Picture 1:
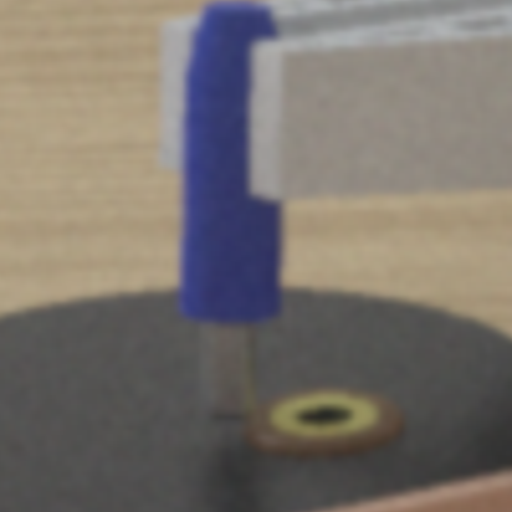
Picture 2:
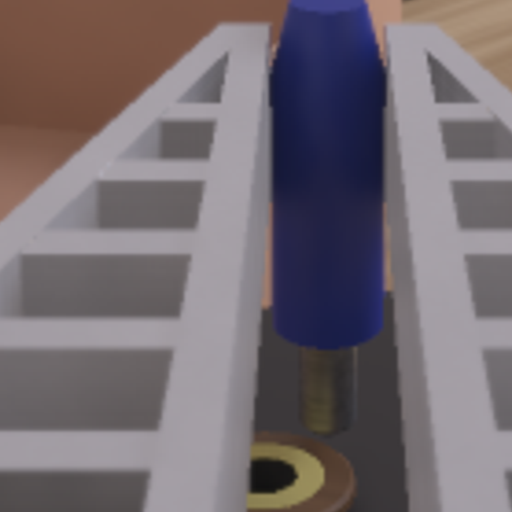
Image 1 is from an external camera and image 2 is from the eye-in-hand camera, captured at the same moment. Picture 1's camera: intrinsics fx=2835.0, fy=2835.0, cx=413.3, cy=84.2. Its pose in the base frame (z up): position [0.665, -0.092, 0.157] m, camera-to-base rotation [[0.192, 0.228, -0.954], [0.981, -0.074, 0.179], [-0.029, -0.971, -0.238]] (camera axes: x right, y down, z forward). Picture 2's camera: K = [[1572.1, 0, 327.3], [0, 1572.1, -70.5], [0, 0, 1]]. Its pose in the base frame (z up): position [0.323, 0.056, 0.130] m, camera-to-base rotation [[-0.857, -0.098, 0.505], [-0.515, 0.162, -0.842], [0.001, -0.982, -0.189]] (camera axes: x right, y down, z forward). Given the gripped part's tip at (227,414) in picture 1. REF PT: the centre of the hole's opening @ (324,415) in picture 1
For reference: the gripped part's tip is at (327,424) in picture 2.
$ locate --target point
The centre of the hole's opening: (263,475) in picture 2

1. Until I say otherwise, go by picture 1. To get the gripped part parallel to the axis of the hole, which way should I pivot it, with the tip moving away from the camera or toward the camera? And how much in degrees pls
3° away
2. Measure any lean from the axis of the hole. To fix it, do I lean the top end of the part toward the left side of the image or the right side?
Left side
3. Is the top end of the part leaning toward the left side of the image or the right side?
Right side
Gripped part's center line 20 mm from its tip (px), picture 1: (232,223)
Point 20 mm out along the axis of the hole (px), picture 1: (316,228)
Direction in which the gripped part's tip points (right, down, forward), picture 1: [-0.04, 0.98, 0.18]
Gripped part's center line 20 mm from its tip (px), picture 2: (327,231)
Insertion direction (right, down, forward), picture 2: [0.00, 0.98, 0.19]
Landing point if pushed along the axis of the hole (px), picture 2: (327,431)
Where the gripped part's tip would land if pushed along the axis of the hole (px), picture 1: (228,421)
